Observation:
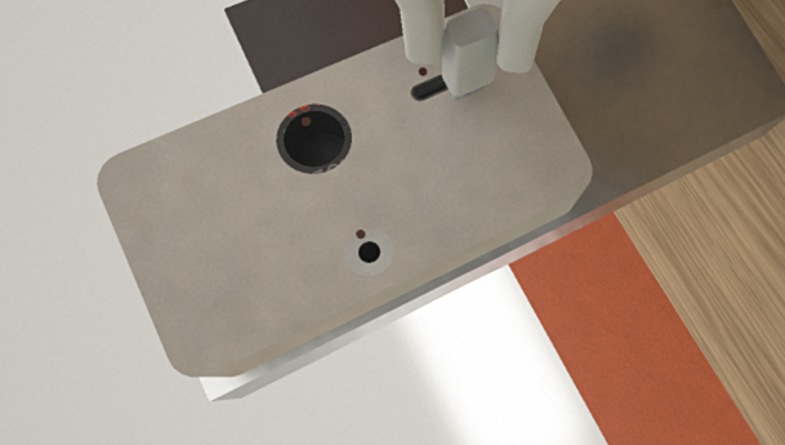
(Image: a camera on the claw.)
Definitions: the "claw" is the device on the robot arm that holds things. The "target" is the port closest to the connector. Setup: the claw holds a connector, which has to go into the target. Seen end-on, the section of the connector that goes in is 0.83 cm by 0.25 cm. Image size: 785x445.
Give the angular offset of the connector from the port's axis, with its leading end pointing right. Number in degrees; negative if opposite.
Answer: 0
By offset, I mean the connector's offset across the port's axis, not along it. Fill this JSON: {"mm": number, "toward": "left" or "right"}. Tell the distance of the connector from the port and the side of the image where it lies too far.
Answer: {"mm": 8.3, "toward": "right"}
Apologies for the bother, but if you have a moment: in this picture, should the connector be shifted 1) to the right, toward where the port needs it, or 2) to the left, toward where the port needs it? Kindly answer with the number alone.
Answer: 2
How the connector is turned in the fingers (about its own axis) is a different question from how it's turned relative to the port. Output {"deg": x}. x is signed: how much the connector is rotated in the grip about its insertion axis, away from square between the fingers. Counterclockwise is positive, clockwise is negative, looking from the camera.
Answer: {"deg": 30}
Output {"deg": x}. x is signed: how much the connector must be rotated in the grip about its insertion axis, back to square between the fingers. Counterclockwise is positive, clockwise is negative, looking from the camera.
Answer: {"deg": -30}
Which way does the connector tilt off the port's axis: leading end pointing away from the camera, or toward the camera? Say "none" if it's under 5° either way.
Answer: none
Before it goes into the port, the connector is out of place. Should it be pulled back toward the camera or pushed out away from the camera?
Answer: Pushed out
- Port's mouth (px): [431, 87]
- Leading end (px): [467, 90]
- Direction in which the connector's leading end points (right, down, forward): [-0.10, 0.23, 0.97]
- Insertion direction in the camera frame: [-0.09, 0.22, 0.97]
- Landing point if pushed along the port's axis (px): [467, 92]
